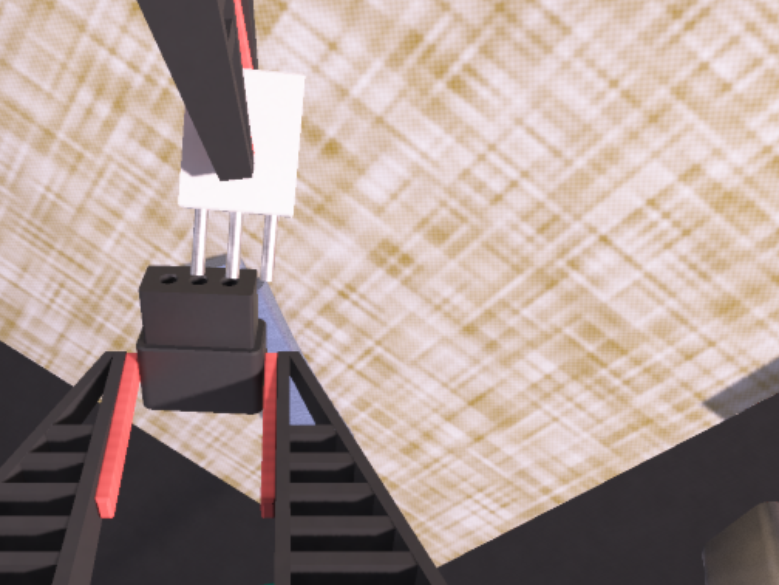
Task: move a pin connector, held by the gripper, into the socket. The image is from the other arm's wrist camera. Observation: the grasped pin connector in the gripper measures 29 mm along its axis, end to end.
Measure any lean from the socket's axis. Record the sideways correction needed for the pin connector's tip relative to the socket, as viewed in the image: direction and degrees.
Right, 7.2°
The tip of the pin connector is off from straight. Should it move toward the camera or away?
away
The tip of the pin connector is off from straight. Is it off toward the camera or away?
toward
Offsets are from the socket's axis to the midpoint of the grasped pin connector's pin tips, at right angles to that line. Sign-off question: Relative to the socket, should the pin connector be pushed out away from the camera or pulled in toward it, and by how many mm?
Out away from the camera, 15 mm
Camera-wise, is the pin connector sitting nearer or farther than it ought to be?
nearer
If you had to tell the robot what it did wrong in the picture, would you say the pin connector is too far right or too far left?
I'd say it's too far right.
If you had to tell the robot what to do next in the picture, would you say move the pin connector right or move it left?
I'd say move it left.
